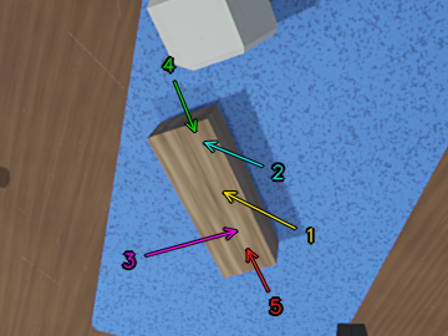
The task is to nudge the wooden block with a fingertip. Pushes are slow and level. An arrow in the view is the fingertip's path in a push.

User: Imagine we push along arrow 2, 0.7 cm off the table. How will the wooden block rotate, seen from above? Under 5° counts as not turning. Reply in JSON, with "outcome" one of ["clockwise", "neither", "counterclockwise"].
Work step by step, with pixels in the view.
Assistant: The push goes from (262, 166) to (205, 142).
In the view, it goes mostly left.
The center of mass is at (220, 195). Projected to the push's height, it's at (222, 191).
The push's line passes above the center of mass.
Pushing left, above the center of mass, turns it counterclockwise.
Answer: {"outcome": "counterclockwise"}
